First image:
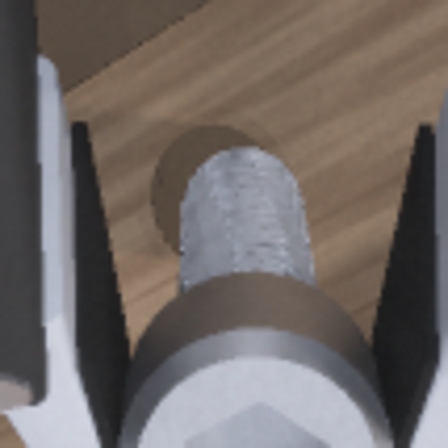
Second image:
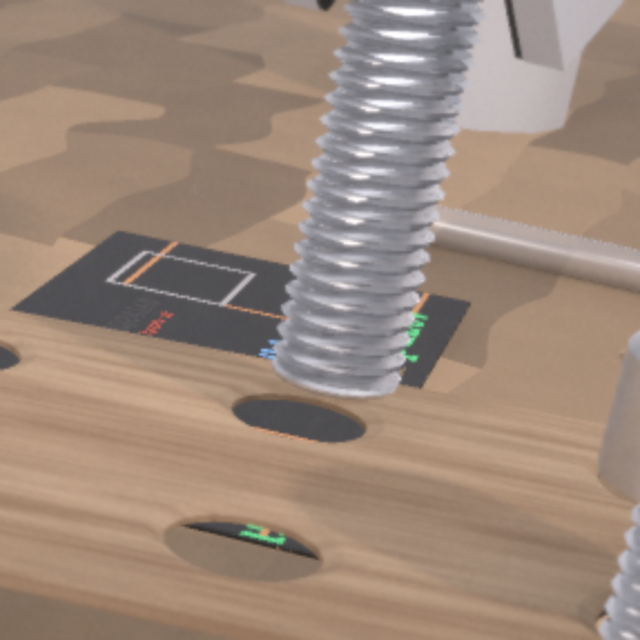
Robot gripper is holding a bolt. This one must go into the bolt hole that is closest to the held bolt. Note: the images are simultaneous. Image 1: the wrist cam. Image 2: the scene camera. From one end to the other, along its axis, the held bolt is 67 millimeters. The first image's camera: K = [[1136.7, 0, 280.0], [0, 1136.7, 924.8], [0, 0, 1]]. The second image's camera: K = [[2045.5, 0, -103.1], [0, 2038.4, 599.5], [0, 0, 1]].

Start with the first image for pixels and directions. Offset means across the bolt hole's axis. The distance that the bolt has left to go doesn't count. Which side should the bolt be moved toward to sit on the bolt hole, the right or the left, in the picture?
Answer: left
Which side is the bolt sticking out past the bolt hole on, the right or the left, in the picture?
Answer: right
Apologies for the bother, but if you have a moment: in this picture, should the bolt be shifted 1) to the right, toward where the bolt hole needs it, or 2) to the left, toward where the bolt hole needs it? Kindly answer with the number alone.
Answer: 2
